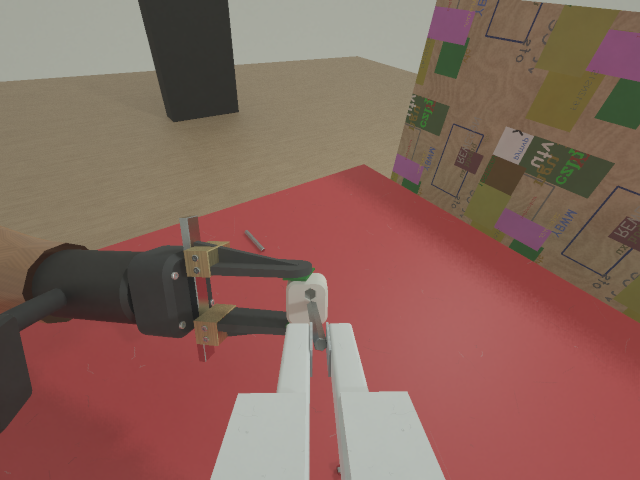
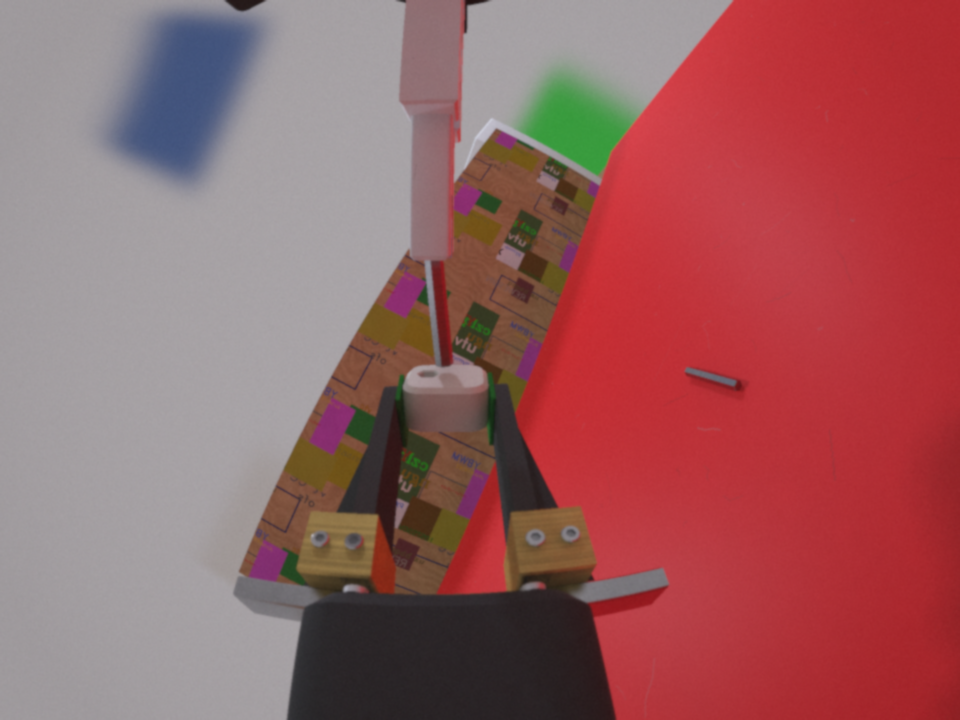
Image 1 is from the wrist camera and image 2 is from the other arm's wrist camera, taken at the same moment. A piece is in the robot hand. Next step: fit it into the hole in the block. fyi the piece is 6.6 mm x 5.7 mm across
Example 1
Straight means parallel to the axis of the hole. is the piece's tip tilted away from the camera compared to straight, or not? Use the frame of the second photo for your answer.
no

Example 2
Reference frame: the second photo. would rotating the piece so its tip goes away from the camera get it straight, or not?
yes

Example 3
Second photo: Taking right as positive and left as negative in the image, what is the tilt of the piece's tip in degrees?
5°

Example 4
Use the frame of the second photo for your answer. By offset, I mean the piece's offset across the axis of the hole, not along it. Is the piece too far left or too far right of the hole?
right
